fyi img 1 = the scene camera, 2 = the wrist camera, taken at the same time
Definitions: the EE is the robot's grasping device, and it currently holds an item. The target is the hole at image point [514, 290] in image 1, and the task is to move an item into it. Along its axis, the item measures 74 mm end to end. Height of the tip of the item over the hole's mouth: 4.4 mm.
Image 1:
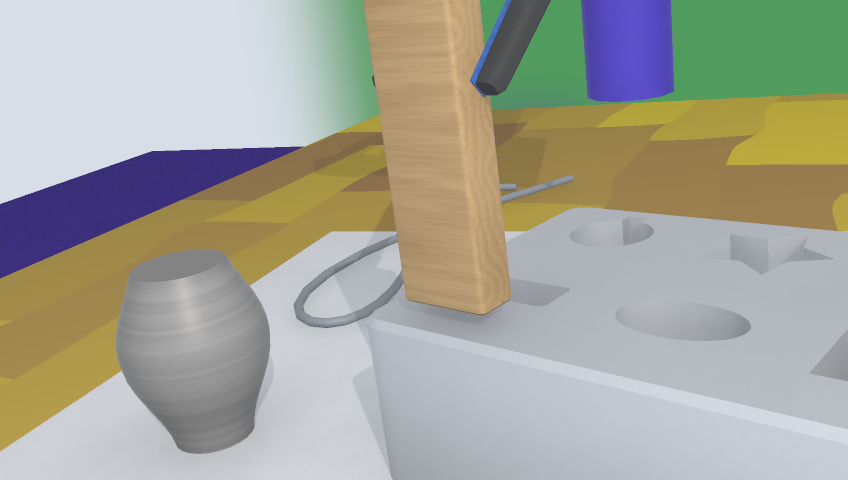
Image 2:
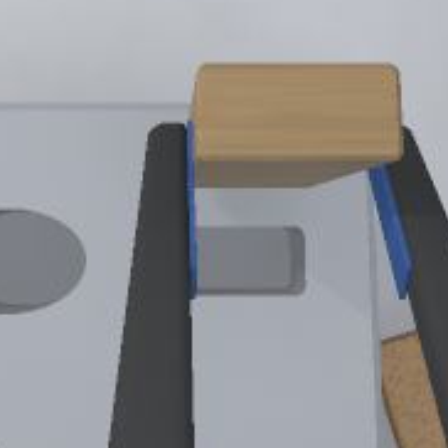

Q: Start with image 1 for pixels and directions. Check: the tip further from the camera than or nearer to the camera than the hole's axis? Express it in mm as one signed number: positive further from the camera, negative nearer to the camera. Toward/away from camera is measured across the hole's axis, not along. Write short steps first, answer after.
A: Tip at (458, 300), hole at (514, 290)
Gap along the axis ≈ 4.4 mm
Pushed straight in, it lands at (460, 317)
Its miss has a component of 20.8 px nearer to the camera
Scale that way ≈ 1.5 px/mm
Offset = 20.8 / 1.5 = 13.9 mm
So: -13.9
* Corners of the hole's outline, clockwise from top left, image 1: (459, 291), (489, 274), (572, 288), (542, 307)
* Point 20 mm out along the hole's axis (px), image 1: (507, 215)
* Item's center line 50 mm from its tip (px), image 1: (431, 93)
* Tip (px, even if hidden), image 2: (249, 157)
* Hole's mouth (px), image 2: (238, 260)
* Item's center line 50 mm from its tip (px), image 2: (277, 131)
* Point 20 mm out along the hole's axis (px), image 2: (246, 264)
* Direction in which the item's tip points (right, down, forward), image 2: [0.00, 0.20, 0.98]
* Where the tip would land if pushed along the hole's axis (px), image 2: (247, 159)
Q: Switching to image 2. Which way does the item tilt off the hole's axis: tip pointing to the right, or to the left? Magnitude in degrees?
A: 0°
